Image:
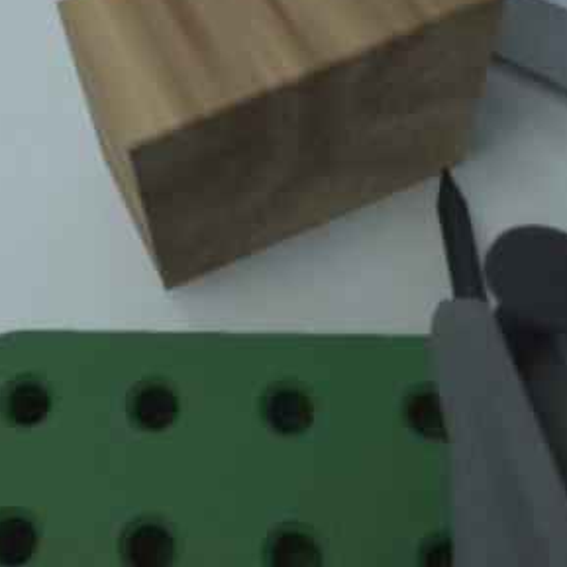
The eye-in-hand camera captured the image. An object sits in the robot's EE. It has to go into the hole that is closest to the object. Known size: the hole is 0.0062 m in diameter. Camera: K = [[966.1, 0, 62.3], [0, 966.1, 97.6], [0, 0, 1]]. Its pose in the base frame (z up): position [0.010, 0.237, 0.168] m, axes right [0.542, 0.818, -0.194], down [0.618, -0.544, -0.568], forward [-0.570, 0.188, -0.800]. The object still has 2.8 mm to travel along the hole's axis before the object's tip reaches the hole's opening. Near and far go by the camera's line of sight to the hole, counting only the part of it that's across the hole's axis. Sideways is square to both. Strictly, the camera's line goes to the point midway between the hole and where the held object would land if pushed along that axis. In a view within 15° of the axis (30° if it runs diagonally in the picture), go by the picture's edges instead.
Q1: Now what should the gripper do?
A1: Tilt the object's back end 4 degrees left and 11 degrees closer to the camera, pivoting on its tip. Move the object 2.4 mm left and 3.3 mm farther from the camera. Then push it straight in.

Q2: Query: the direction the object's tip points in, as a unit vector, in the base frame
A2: [0.01, -0.20, -0.98]

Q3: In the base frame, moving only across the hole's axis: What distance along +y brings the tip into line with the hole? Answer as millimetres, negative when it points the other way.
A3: 2.0

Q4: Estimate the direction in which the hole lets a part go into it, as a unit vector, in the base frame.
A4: [0.00, 0.00, -1.00]

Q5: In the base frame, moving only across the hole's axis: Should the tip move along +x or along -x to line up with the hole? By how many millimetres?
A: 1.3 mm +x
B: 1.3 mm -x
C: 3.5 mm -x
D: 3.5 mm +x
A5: C

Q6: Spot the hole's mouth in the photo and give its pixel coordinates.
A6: [434, 413]

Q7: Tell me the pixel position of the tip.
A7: [446, 439]

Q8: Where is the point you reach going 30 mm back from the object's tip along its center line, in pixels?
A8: [523, 317]

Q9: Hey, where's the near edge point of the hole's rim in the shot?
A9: [425, 434]

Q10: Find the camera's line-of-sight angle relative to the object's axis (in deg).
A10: 29 degrees

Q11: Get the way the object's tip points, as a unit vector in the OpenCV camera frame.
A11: [0.04, 0.67, 0.74]

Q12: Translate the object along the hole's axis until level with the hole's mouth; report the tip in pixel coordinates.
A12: [443, 445]

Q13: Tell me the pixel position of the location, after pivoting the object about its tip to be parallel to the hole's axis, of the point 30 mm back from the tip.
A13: [483, 352]
